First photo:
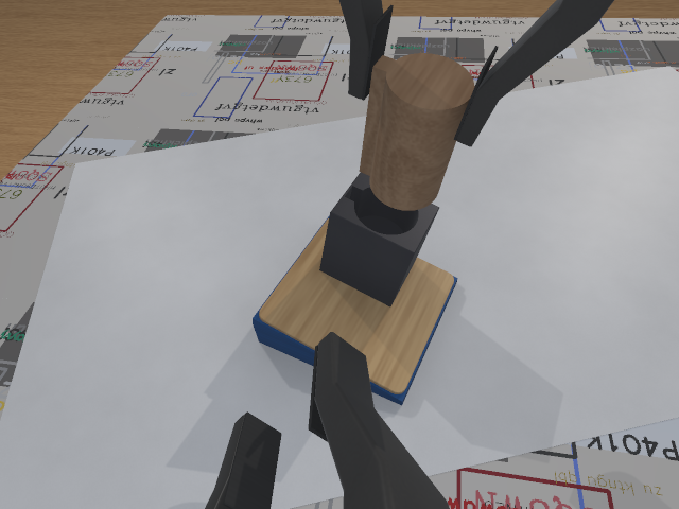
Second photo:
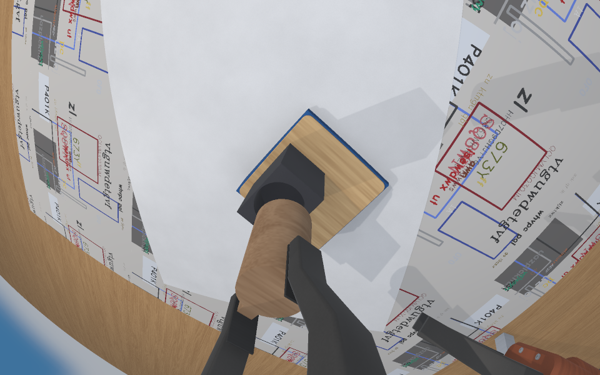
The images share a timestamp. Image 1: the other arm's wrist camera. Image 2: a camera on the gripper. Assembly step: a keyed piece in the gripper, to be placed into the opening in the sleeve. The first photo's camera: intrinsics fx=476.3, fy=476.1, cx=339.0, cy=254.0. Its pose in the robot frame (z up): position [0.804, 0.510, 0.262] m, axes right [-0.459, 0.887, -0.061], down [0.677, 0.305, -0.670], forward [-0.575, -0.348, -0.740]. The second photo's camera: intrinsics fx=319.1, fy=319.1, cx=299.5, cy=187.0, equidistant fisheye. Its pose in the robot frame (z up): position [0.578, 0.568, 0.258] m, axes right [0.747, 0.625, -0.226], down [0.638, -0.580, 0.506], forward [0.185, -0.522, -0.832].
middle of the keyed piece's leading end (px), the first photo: (404, 183)
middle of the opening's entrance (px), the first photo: (386, 209)
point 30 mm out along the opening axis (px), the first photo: (399, 171)
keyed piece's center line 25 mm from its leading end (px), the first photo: (413, 147)
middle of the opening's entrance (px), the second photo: (278, 206)
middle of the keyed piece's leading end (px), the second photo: (283, 223)
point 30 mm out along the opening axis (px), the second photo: (272, 226)
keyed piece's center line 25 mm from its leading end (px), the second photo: (279, 247)
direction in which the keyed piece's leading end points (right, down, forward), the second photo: [0.05, -0.45, 0.89]
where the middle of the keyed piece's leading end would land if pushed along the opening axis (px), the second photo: (288, 205)
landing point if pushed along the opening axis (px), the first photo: (392, 218)

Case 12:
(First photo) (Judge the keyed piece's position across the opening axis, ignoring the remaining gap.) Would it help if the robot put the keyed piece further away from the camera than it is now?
Yes

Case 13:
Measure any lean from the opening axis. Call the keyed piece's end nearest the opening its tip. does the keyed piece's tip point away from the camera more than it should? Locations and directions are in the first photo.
yes

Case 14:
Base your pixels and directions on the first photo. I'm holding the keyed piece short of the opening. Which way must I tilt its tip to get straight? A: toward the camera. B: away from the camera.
A

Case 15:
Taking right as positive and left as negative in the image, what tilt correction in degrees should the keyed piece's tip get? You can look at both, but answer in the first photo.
-3.5°

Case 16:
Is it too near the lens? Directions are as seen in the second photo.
Yes

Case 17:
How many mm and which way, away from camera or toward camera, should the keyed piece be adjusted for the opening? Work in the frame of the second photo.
3.1 mm away from the camera.
